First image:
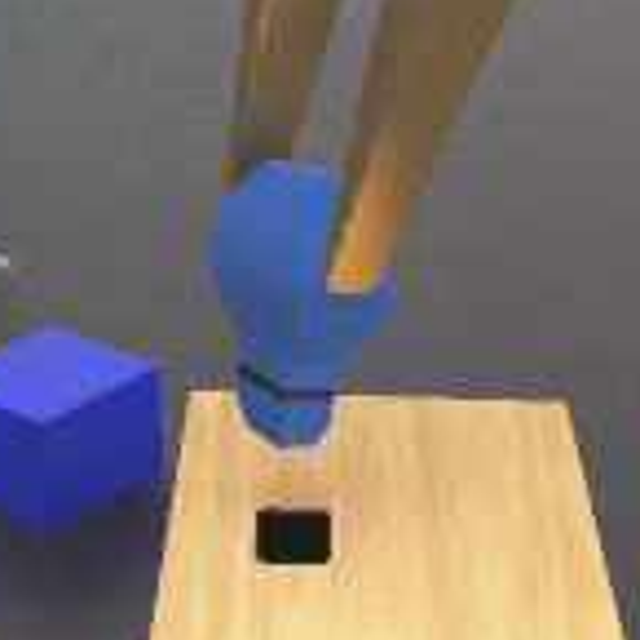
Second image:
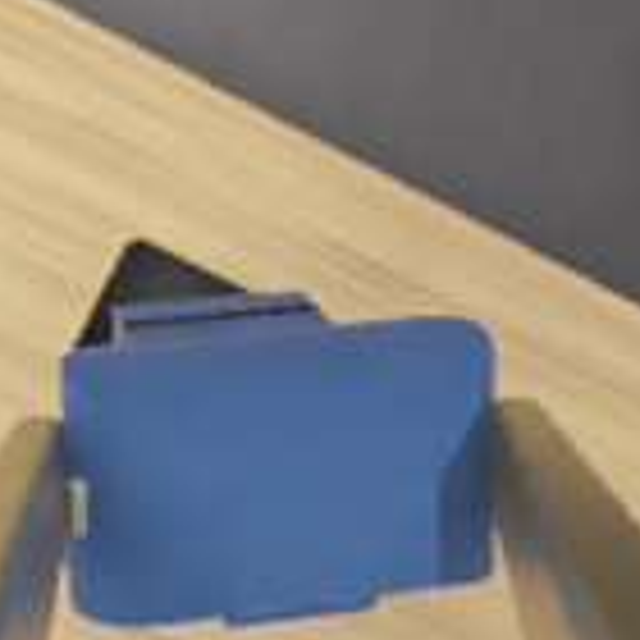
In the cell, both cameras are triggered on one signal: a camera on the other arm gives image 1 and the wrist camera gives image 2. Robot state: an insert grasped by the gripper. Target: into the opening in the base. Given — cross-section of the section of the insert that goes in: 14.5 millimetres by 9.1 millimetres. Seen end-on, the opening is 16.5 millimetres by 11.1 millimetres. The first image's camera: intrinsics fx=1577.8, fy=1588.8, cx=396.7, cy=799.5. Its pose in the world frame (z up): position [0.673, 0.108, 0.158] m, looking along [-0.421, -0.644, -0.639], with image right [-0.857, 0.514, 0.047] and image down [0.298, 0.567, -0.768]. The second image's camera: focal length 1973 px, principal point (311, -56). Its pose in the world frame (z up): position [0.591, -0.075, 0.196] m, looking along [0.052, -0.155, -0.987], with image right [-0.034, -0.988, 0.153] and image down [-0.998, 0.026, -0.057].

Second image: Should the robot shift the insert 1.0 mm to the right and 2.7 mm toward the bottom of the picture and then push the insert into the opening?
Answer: No. Tilt the insert's tail end 7 degrees to the left and 10 degrees toward the top of the picture, pivoting on its leading end. Roll it 30 degrees clockwise, as seen from its tail end. Then make that move, and guide it straight in.
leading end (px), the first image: (280, 436)
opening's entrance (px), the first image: (292, 535)
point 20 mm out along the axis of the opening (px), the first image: (293, 421)
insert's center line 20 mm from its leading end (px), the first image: (294, 303)
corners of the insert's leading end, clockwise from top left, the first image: (246, 426), (282, 425), (315, 446), (278, 448)
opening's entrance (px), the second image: (189, 341)
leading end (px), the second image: (199, 340)
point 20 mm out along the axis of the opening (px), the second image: (213, 378)
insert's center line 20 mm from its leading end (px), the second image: (261, 431)
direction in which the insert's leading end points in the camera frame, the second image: [-0.26, -0.11, 0.96]
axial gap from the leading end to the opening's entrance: 18.5 mm
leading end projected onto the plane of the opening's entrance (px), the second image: (178, 309)
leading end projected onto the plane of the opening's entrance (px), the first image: (280, 541)
